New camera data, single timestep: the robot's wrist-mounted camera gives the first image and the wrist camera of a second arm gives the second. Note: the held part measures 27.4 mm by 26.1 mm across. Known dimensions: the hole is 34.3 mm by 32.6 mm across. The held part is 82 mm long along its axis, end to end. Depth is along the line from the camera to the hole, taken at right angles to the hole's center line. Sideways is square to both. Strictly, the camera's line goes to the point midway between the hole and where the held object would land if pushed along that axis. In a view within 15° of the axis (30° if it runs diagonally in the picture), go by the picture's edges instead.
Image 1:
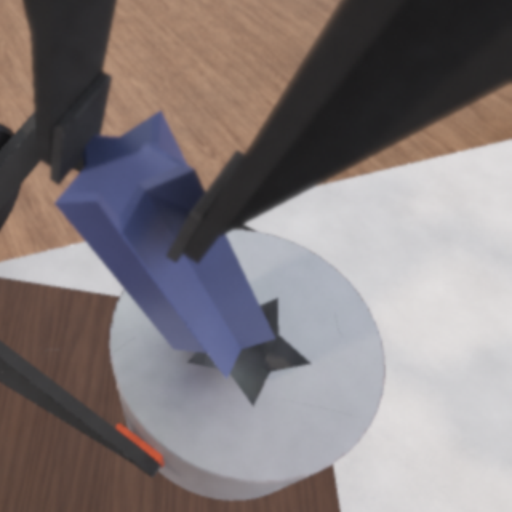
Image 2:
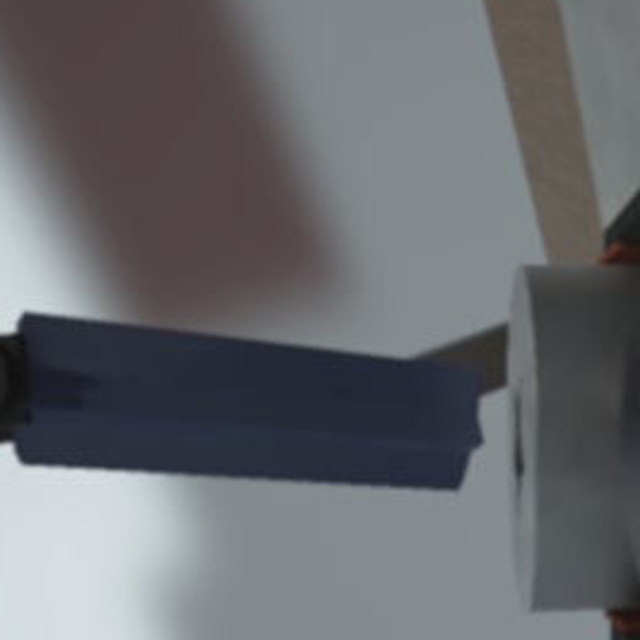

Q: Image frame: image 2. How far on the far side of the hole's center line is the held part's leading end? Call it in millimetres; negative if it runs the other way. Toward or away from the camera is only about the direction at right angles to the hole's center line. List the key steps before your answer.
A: Image 2: tip at (468, 425), hole at (517, 443)
Image 1: tip at (222, 331), hole at (246, 344)
Let g be the gap along the axis, d the offset away from image 2's camera, and s the offset downward in image 2
s ≈ -4.0 mm
In image 2 it looks 10.7 mm out along the axis: 1.0 g + 0.07 d = 10.7
In image 1 it looks -7.1 mm across the axis (right is positive): 0.99 d + 0.16 s = -7.1
Solving: g = 11.2 mm, d = -6.5 mm
Final answer: -6.5

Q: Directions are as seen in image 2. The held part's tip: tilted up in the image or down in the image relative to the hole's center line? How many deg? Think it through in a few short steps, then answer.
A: Tip at (468, 425)
50 mm back along its center line: (219, 402)
If it were straight, that would be at (228, 429)
The difference has a component of 25.1 px up in the image
At about 5.0 px/mm, that's 25.1 / 5.0 = 5.0 mm
Its back end leans asin(5.0 / 50) = 6° that way, so its tip points down in the image
Final answer: 6° down

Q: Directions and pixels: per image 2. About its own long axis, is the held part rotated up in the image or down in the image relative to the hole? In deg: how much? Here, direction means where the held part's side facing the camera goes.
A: 1° up

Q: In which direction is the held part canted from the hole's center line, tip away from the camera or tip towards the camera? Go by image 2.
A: away
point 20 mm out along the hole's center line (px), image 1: (255, 323)
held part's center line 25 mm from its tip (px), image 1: (198, 293)
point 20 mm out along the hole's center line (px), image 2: (428, 444)
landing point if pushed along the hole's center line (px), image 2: (519, 424)
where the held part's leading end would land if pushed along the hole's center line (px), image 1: (218, 342)
